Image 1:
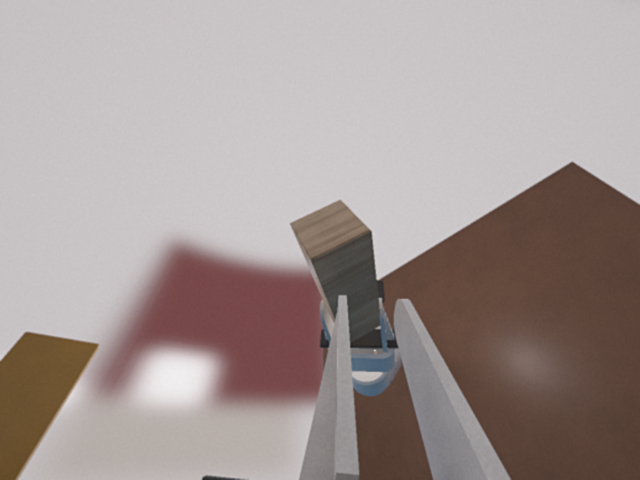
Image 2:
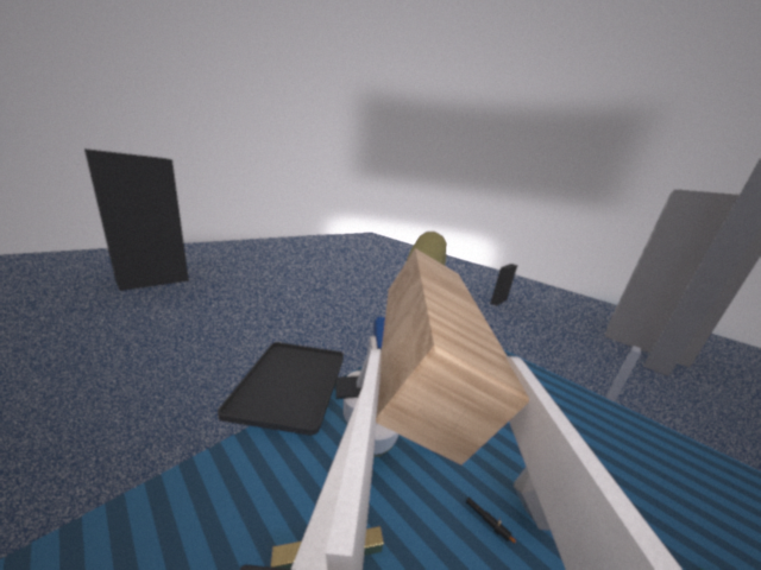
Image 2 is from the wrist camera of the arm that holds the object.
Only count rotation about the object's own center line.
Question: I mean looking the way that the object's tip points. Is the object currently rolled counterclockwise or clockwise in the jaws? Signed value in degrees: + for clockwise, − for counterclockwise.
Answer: 29
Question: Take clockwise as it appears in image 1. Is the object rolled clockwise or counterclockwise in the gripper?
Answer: counterclockwise
